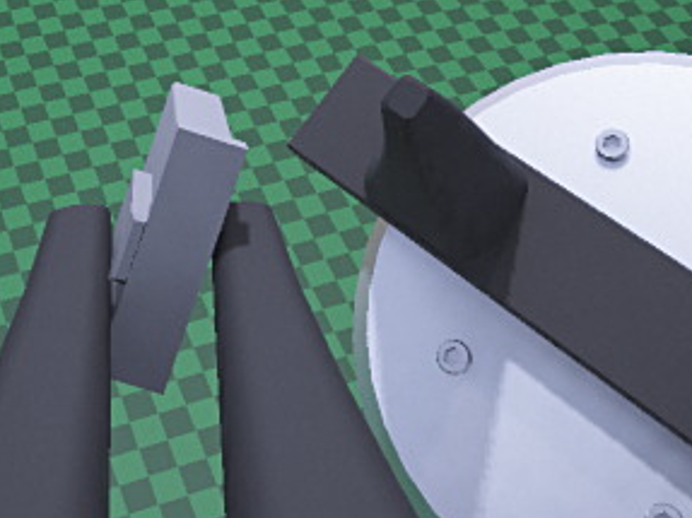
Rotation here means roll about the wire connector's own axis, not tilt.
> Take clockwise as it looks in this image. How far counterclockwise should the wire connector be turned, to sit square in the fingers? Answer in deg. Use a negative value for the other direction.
19
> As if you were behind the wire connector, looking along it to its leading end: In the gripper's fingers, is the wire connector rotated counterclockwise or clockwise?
Clockwise
